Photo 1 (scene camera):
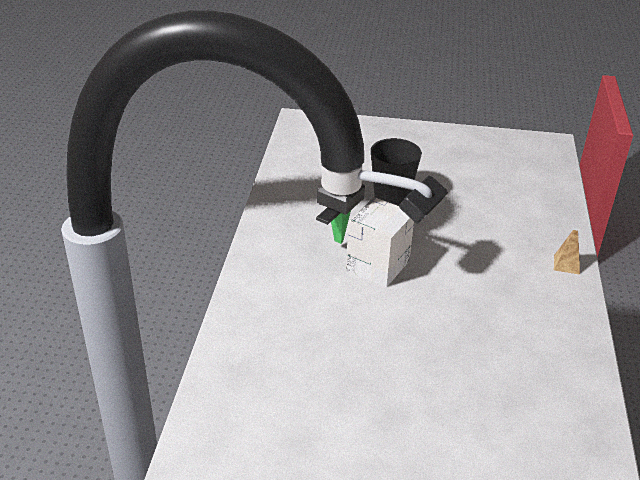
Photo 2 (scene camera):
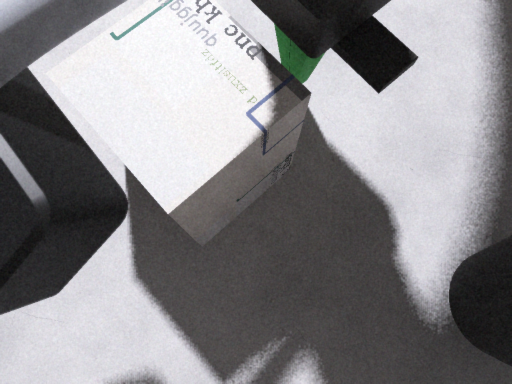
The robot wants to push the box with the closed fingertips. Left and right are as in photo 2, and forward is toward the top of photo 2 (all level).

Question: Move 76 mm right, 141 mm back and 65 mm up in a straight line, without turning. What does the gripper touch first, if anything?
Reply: The cup
